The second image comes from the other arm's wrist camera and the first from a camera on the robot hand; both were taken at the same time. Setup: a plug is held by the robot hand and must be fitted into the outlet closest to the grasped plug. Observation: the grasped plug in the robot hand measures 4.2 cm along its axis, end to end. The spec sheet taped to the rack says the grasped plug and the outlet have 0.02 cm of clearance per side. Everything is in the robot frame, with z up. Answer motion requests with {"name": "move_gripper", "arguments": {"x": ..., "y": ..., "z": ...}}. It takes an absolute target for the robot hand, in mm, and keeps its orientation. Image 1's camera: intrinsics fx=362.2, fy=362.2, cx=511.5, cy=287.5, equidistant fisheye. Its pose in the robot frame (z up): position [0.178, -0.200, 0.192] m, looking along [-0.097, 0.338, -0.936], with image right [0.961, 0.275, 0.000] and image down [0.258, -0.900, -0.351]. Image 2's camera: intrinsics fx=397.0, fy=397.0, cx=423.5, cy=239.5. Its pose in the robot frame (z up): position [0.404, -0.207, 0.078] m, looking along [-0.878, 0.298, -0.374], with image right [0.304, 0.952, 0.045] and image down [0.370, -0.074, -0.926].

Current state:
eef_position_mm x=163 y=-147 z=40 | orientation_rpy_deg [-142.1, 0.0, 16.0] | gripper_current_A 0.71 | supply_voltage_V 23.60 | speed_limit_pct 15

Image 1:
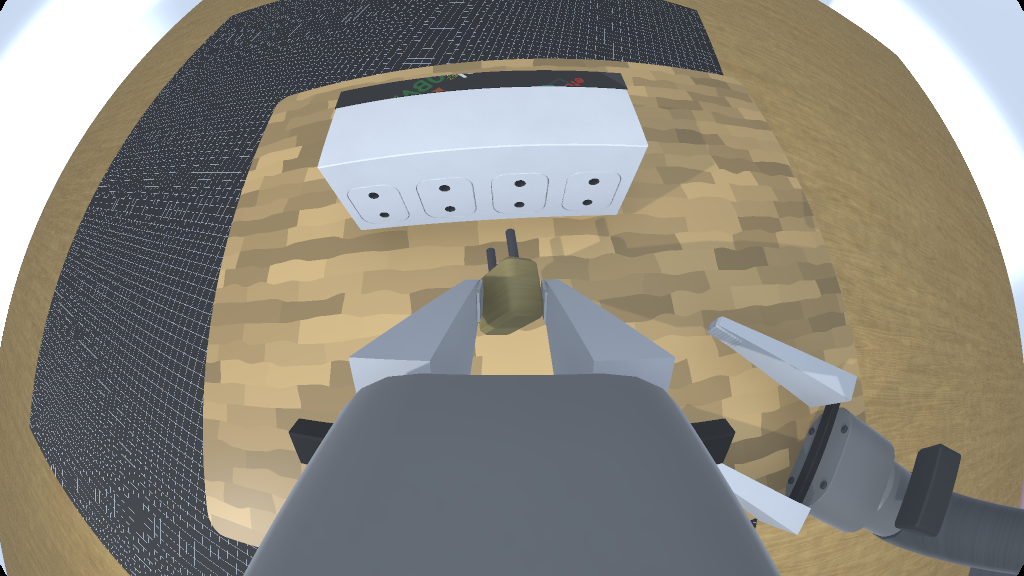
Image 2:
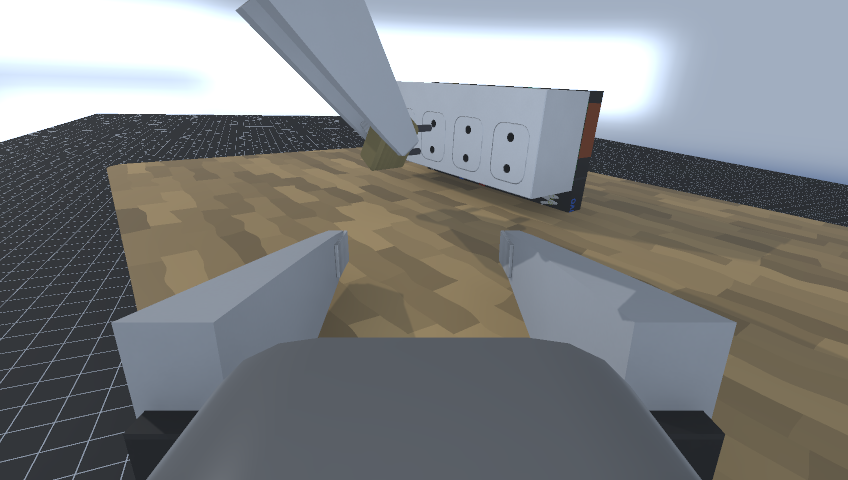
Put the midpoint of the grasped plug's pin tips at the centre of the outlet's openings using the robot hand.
{"name": "move_gripper", "arguments": {"x": 165, "y": -117, "z": 37}}
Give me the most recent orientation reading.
[-142.1, 0.0, 16.0]
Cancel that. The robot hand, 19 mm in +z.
{"name": "move_gripper", "arguments": {"x": 163, "y": -147, "z": 59}}
